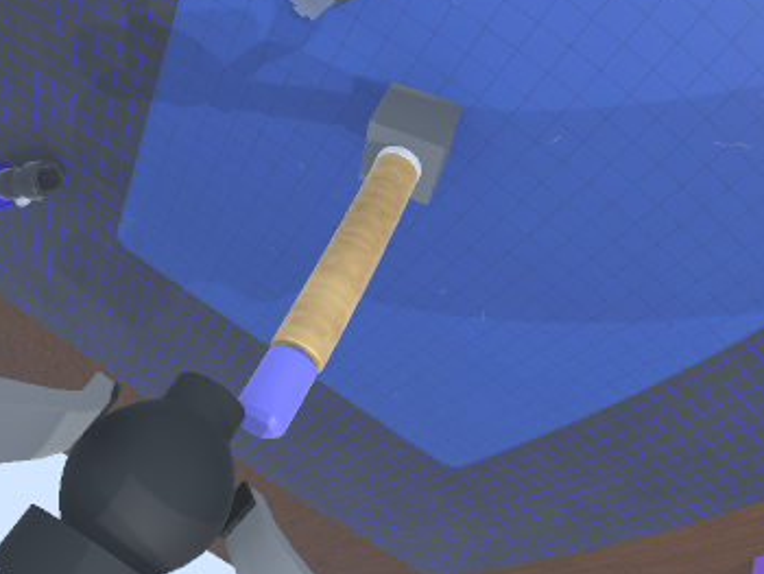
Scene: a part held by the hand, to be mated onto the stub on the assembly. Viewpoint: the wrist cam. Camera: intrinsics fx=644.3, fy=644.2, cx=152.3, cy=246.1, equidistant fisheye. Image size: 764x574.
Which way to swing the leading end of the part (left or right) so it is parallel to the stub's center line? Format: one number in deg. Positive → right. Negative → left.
-1
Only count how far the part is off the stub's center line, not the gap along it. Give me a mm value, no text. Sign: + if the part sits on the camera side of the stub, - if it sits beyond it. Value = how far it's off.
6
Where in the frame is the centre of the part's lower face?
x=211, y=396
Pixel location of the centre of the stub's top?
x=254, y=426
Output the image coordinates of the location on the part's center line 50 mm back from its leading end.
x=93, y=562
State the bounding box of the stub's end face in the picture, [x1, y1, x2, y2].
[236, 413, 273, 439]
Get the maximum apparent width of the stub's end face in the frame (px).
42 px
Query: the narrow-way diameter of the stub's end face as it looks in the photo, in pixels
16 px
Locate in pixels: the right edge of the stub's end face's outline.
x=272, y=437
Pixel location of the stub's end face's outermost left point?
x=236, y=415
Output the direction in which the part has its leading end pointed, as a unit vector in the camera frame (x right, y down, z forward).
[0.56, -0.68, 0.48]
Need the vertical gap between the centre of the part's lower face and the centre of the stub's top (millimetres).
1 mm
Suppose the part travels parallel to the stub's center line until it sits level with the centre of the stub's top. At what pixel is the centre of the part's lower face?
x=214, y=392
